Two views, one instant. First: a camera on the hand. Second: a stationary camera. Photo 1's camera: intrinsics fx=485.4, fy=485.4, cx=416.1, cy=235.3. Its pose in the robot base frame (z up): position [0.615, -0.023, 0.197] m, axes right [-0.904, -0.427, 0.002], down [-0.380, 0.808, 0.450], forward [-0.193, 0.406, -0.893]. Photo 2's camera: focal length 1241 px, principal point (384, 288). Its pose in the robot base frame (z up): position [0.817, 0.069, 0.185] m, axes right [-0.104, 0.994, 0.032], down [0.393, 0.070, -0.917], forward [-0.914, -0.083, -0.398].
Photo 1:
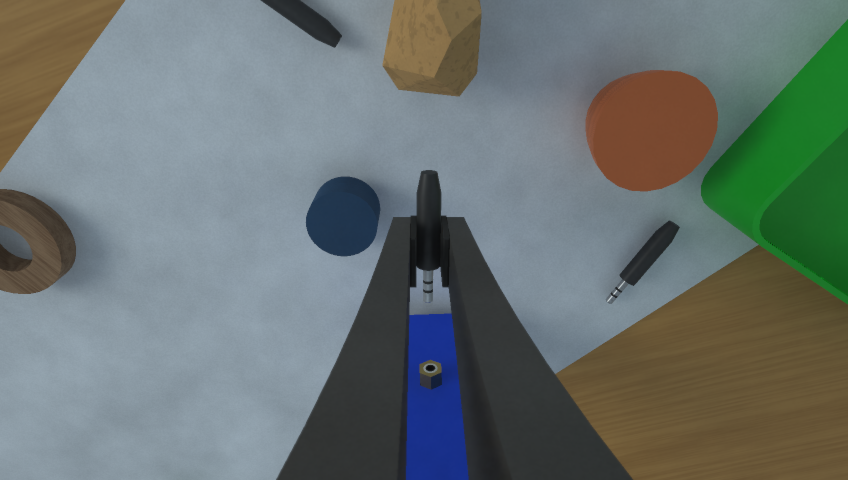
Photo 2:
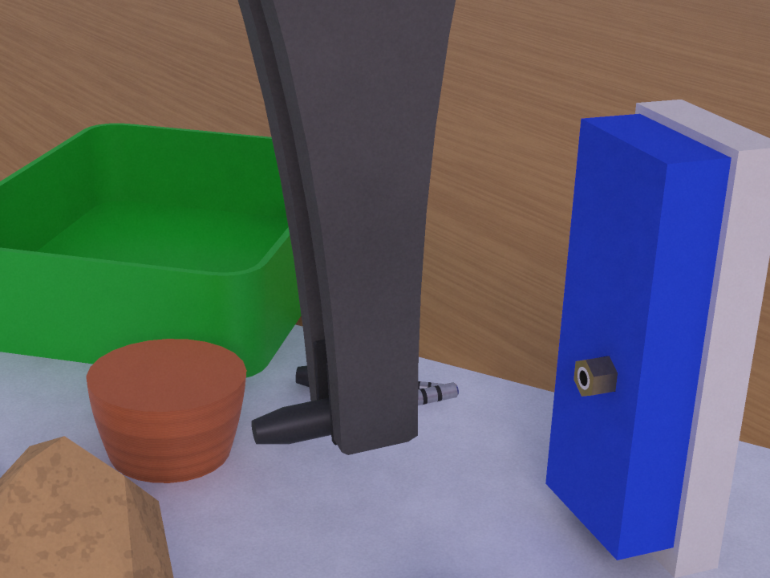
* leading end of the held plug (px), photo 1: (427, 301)
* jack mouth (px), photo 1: (430, 368)
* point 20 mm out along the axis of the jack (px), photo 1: (429, 326)
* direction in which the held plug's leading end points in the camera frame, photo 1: [0.00, 0.92, 0.38]
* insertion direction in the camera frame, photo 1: [0.04, 0.89, 0.45]
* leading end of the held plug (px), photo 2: (456, 389)
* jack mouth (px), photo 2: (583, 378)
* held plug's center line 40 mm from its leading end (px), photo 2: (284, 425)
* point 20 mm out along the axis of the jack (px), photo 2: (507, 390)
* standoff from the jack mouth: 32.9 mm
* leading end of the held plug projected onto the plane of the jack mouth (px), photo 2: (584, 368)
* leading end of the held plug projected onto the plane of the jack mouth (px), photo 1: (430, 372)
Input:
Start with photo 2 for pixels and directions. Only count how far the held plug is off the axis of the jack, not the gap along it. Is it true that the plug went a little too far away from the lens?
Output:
No
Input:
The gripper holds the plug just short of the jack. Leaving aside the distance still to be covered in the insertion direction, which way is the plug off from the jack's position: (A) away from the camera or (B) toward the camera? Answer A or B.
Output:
B
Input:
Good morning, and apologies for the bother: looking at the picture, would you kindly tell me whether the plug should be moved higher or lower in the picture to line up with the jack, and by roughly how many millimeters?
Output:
Lower, by 2.2 mm
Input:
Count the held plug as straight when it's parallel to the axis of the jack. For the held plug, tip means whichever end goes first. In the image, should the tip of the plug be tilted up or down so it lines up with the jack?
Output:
down
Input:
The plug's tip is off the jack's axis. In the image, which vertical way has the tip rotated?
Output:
Up
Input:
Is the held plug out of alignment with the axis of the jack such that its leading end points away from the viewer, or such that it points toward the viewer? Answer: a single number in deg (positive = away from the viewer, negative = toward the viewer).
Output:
-4
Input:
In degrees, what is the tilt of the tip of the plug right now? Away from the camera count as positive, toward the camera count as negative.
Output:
-4°
